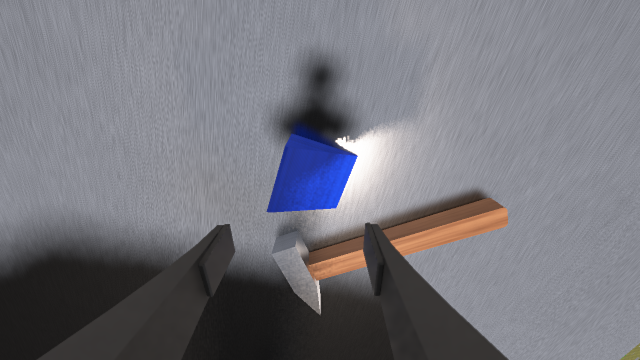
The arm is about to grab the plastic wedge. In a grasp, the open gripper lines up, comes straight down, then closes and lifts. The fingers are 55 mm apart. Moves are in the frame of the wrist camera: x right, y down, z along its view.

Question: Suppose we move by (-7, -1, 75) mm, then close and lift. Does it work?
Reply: No.

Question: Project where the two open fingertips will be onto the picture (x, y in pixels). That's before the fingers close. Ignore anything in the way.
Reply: (261, 211) and (335, 210)

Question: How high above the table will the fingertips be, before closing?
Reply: 20 mm
